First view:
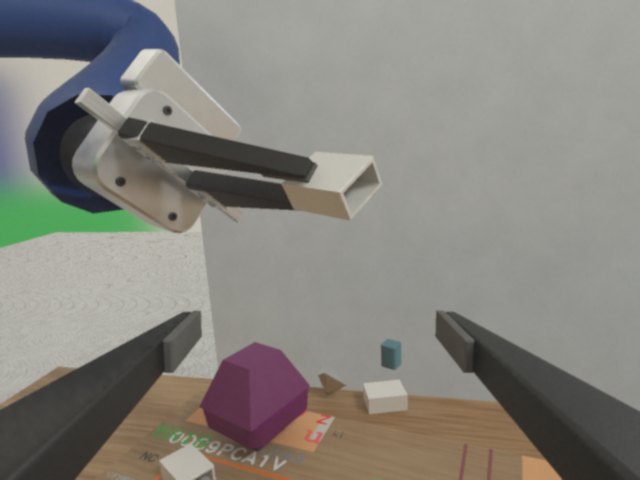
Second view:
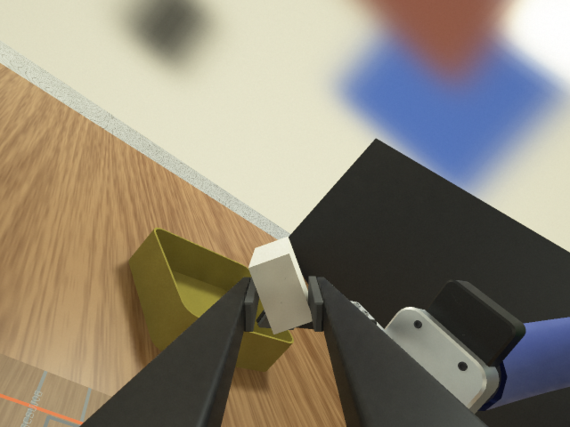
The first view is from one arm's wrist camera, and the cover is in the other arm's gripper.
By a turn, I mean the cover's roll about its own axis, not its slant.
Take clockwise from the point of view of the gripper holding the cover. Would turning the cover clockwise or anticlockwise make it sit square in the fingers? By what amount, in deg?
clockwise, 20 degrees

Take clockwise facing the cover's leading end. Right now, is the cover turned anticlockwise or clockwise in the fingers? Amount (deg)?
clockwise, 20 degrees

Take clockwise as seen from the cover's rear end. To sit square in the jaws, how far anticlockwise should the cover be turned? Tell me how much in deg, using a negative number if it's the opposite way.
-20

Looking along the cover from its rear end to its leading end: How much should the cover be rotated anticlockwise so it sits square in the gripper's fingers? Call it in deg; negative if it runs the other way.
-20

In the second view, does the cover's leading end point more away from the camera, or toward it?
away
